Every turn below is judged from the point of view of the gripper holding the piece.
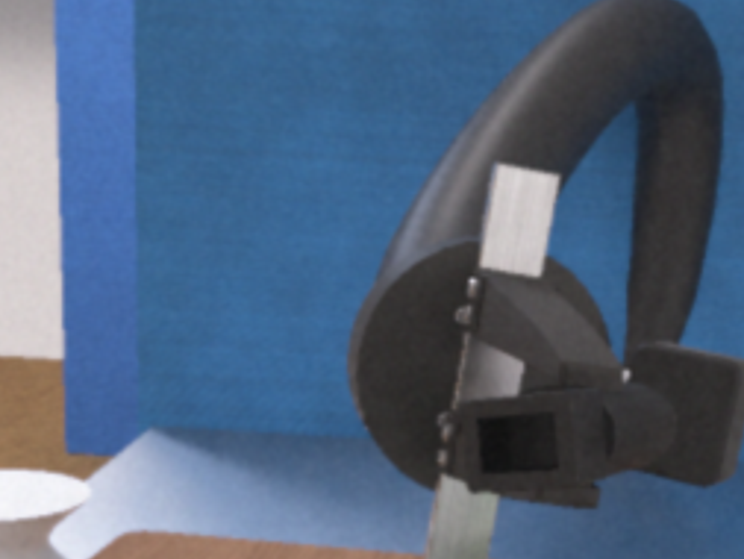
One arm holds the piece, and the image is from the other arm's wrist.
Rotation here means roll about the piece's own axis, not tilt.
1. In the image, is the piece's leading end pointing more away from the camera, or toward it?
toward
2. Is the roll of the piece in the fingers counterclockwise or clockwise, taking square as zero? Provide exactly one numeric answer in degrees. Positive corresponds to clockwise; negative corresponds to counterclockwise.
17
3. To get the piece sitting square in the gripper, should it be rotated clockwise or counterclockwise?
counterclockwise
